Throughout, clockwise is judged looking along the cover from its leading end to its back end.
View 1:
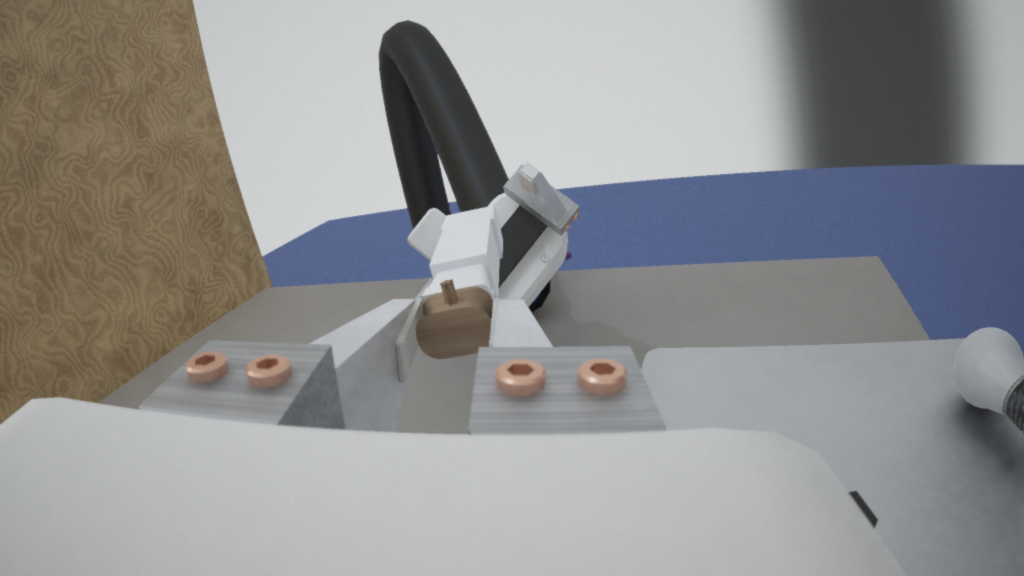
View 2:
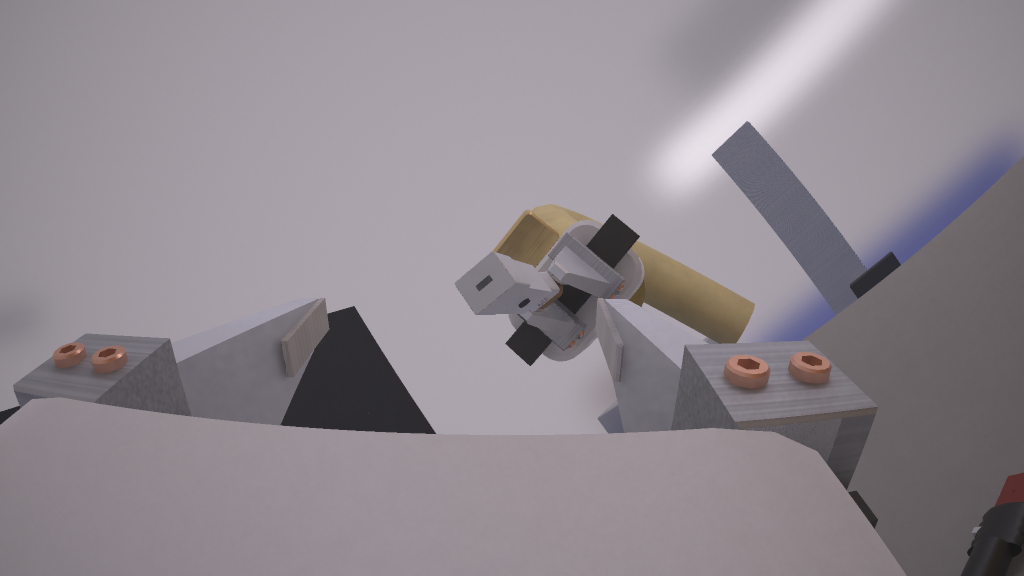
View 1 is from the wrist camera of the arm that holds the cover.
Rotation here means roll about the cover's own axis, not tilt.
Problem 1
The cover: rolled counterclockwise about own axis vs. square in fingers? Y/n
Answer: no
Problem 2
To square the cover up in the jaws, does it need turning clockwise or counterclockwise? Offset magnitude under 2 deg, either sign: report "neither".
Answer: counterclockwise
